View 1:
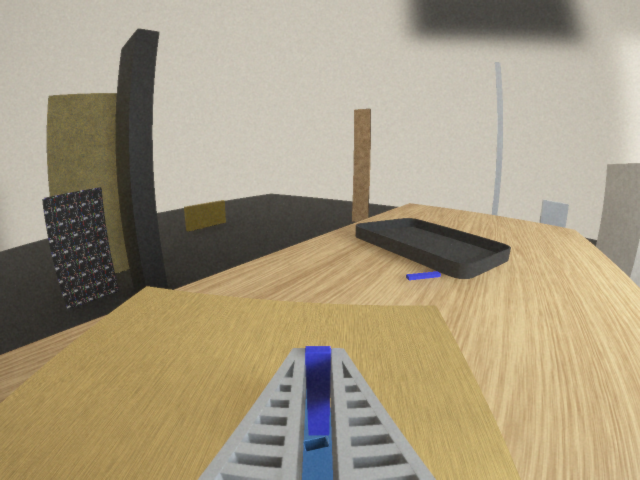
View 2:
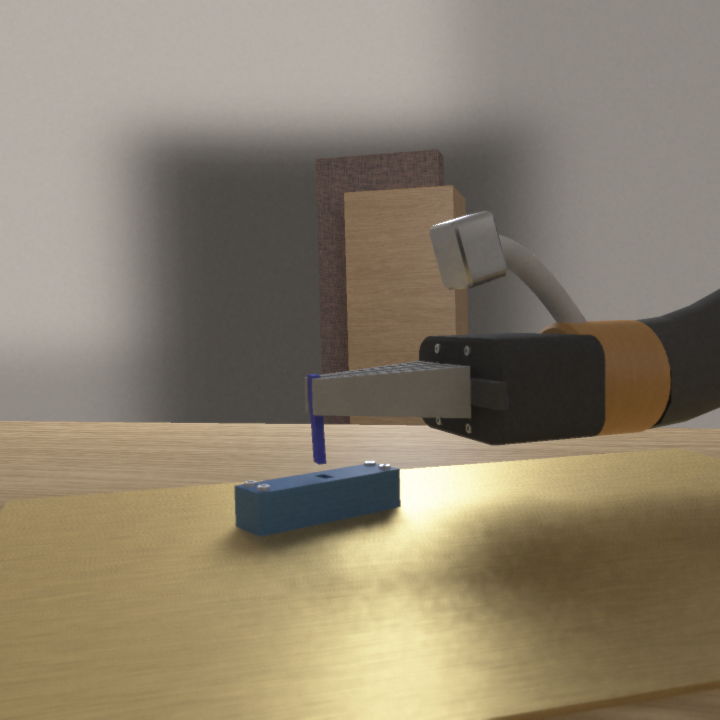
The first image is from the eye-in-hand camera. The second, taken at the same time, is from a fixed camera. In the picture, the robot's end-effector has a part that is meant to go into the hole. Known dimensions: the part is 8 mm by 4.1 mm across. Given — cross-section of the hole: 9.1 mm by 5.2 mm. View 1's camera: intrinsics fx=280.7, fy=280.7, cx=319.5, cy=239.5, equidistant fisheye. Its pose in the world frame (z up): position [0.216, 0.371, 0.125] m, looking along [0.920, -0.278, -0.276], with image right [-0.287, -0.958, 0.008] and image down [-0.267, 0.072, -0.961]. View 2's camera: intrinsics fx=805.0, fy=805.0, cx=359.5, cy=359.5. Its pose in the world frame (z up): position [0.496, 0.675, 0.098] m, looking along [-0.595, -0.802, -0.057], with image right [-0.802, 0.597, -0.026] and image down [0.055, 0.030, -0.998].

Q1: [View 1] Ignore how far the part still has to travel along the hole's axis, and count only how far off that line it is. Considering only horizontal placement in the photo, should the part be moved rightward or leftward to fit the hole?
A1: It should be moved leftward.
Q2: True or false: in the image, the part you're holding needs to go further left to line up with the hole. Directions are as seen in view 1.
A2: True
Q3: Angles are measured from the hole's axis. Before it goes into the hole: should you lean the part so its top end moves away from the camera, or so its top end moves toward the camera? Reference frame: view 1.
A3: toward
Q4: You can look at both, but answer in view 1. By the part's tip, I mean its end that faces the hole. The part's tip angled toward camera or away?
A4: toward
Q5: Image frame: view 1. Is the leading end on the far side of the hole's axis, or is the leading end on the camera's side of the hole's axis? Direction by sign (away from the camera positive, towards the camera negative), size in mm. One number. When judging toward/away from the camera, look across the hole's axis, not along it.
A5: 1.7
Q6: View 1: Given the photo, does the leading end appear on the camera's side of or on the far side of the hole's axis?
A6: Far side
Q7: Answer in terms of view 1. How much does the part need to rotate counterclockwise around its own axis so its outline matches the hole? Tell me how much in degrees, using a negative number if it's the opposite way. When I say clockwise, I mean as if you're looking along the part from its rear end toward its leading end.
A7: 17
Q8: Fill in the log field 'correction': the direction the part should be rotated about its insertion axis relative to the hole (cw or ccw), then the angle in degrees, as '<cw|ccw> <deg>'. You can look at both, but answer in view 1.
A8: ccw 17
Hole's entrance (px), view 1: (315, 443)
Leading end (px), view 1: (318, 432)
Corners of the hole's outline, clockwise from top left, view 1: (303, 441), (324, 436), (328, 445), (306, 450)
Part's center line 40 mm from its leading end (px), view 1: (318, 356)
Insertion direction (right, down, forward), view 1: [-0.01, 0.96, 0.28]
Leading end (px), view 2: (319, 462)
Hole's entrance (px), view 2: (324, 476)
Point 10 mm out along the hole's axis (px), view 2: (323, 456)
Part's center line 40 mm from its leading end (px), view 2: (314, 381)
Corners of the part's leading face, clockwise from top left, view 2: (313, 462), (321, 460), (326, 463), (318, 465)
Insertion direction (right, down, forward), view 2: [0.03, 1.00, 0.06]
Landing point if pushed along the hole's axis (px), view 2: (320, 476)
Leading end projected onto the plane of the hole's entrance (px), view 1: (318, 440)
